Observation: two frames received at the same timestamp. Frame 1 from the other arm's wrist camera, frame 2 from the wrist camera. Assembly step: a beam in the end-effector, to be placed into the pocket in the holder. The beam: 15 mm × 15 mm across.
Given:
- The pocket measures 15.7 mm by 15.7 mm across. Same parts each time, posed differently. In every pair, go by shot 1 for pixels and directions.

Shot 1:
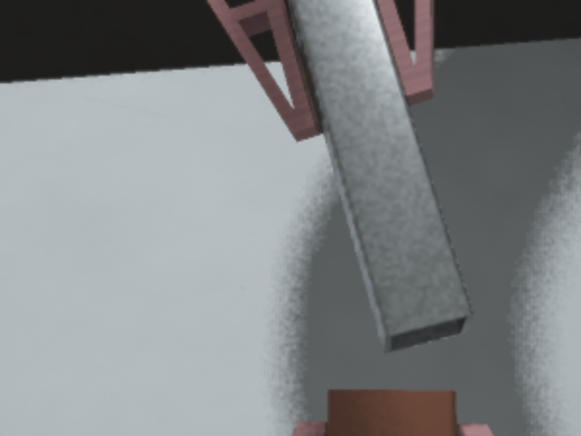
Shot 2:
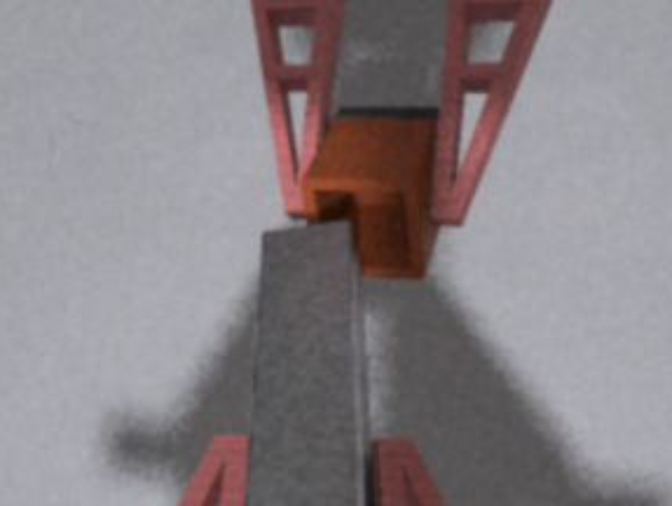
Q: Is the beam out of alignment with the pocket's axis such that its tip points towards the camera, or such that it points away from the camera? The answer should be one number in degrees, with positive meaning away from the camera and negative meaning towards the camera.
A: -2

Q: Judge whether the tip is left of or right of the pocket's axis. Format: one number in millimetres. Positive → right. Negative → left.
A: 6

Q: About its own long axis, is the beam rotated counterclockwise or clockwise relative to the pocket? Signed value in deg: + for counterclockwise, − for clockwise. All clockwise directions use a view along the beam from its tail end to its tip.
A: 1
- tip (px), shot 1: (427, 334)
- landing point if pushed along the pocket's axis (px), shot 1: (428, 397)
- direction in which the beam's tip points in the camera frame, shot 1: [0.24, 0.91, -0.34]

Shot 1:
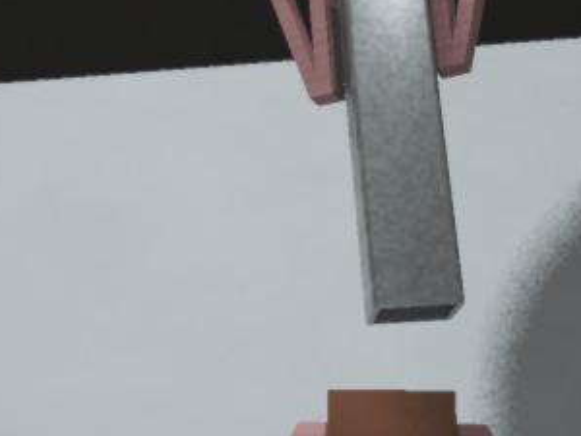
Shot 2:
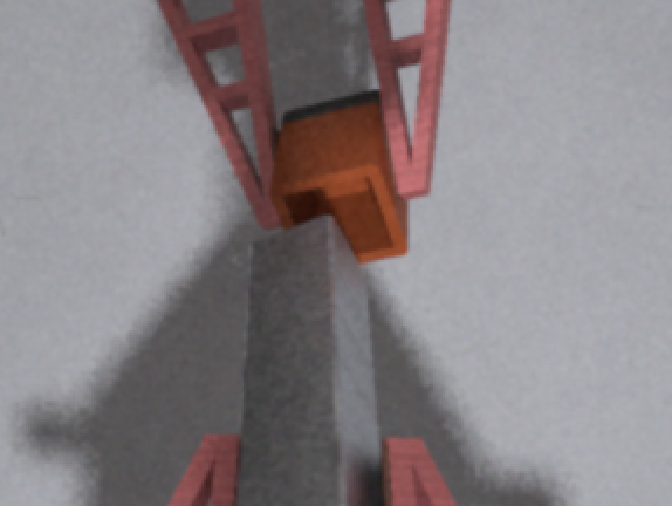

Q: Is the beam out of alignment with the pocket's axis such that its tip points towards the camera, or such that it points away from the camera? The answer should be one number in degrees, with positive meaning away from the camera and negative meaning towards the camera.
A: 0

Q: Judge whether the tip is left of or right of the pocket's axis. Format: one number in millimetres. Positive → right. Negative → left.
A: 4

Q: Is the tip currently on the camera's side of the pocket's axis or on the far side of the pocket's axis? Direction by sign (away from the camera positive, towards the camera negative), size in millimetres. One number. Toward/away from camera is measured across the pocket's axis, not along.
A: -2

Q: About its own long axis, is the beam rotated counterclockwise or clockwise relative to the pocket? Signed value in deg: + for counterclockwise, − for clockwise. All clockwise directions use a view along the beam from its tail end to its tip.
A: 6
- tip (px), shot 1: (413, 314)
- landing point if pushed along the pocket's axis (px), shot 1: (414, 395)
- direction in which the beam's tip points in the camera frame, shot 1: [0.07, 0.95, -0.31]
